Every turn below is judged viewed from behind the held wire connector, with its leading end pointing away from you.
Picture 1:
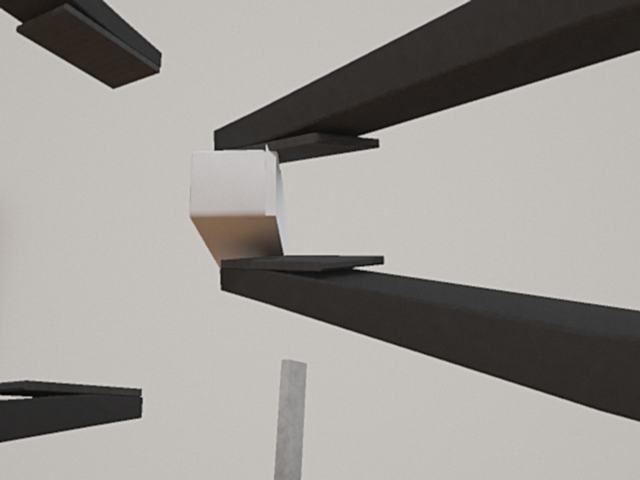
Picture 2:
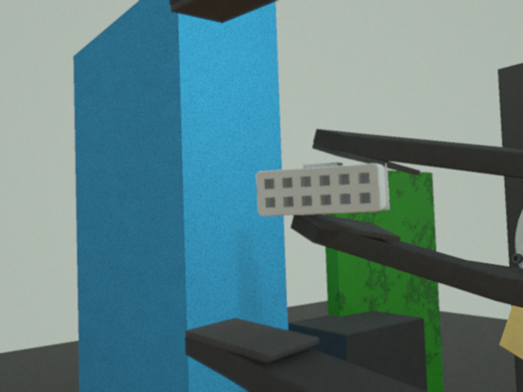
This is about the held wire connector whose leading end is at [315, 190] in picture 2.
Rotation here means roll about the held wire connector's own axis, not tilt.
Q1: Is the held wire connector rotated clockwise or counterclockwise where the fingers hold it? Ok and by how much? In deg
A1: Clockwise, 19 deg
